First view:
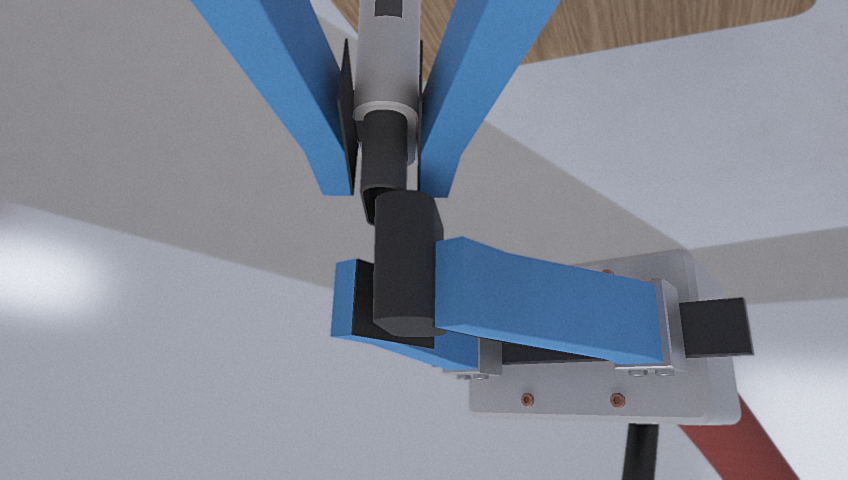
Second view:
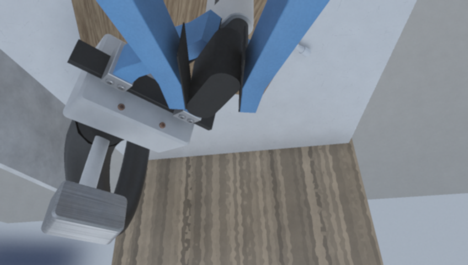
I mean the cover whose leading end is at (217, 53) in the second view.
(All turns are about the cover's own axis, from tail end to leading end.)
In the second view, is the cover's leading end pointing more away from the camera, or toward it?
Away

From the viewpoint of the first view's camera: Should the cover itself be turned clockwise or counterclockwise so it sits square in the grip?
Counterclockwise

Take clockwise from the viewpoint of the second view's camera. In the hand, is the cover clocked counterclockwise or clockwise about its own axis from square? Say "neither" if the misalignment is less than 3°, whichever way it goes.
Clockwise
